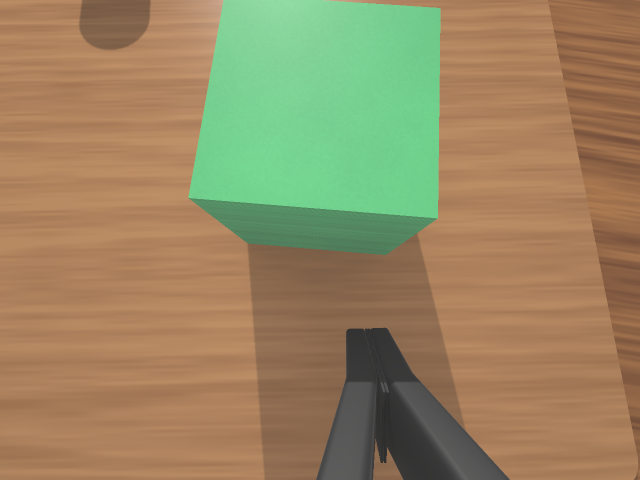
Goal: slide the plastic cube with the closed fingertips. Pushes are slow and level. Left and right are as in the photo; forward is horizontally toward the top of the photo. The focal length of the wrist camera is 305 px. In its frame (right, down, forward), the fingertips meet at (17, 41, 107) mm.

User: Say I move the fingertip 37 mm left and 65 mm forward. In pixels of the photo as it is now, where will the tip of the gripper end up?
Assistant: (266, 183)

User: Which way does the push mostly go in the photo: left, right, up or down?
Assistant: up

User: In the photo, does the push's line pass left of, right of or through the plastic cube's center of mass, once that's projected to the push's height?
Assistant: Left of it

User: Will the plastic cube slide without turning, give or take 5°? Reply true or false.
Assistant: false
